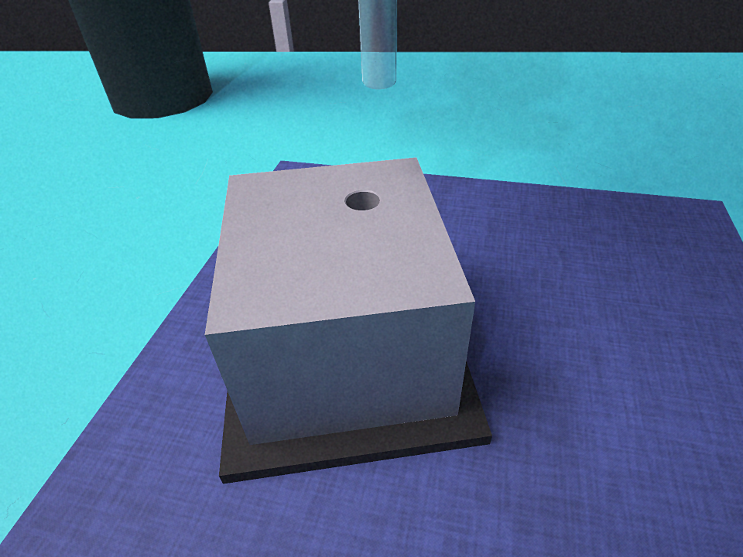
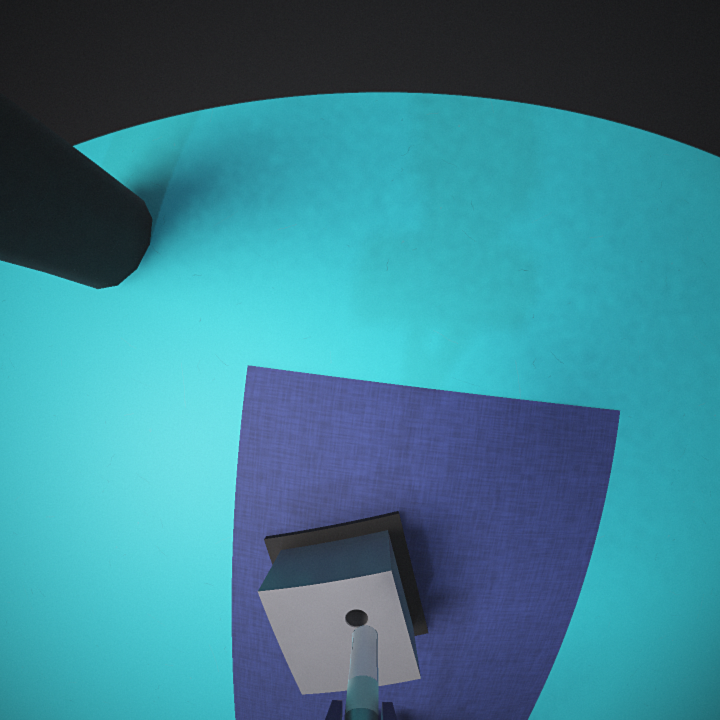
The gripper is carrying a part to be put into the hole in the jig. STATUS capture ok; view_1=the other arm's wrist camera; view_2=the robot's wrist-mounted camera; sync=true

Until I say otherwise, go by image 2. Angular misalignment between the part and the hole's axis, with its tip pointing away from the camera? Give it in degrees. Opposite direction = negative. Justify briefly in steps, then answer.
Tip at (365, 633)
50 mm back along its center line: (361, 715)
If it were straight, that would be at (361, 715)
The difference has a component of 0.0 px further from the camera
At about 1.77 px/mm, that's 0.0 / 1.77 = 0.0 mm
Its back end leans asin(0.0 / 50) = 0° that way
Final answer: 0
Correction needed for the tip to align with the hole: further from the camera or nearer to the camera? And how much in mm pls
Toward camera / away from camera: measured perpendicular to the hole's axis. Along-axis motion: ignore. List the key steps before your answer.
Image 2: tip at (365, 633), hole at (356, 618)
Image 1: tip at (379, 83), hole at (362, 199)
Let g be the gap along the axis, d the offset away from image 2's camera, and s the offset to the right in image 2
s ≈ 4.4 mm
In image 2 it looks 6.8 mm out along the axis: 0.57 g + 0.82 d - 0.01 s = 6.8
In image 1 it looks 36.3 mm out along the axis: 0.83 g - 0.54 d - 0.11 s = 36.3
Solving: g = 34.3 mm, d = -15.5 mm
Final answer: 15.5 mm further
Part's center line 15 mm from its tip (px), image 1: (378, 32)
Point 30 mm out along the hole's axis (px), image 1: (358, 116)
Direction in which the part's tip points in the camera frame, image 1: [0.03, 0.73, 0.68]
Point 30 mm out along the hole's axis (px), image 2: (354, 653)
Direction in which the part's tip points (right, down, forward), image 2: [0.02, 0.04, 1.00]
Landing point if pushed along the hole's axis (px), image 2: (366, 595)
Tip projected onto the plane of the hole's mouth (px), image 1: (381, 177)
